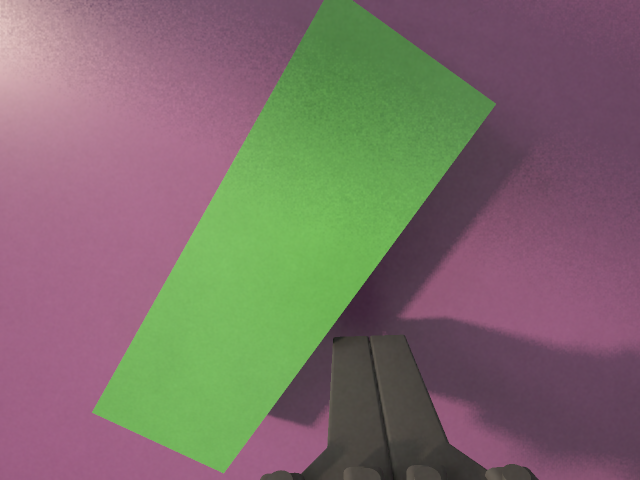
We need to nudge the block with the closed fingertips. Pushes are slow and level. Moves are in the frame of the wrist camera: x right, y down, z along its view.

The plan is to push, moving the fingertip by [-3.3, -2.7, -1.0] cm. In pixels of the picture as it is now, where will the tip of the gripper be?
[250, 280]

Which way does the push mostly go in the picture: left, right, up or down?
left

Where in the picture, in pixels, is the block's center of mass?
[272, 257]

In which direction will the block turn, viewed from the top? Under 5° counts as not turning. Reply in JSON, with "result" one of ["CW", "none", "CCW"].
{"result": "CW"}
